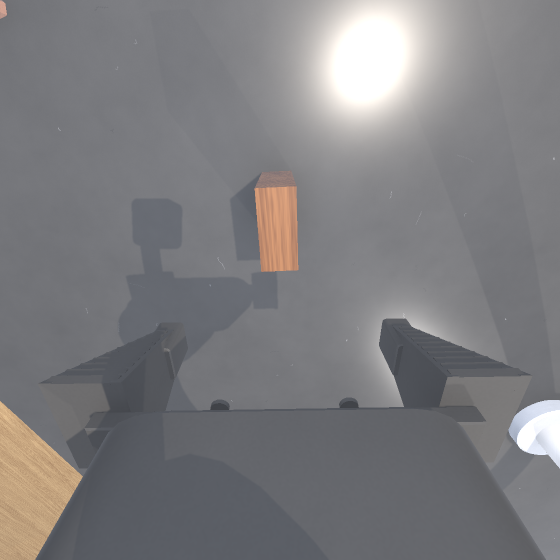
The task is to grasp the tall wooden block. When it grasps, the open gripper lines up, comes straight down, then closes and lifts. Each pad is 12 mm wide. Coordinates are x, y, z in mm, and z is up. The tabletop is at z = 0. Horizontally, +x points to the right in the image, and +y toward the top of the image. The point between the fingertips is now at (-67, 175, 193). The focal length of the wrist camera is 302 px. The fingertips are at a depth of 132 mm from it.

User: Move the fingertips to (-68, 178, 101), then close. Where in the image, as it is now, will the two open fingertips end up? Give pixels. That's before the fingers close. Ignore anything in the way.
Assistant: (219, 254) and (339, 252)

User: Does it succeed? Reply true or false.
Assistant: false

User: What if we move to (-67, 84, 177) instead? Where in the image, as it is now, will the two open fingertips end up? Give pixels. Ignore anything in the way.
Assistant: (213, 441) and (351, 439)

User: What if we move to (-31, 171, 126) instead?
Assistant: (271, 278) and (404, 276)
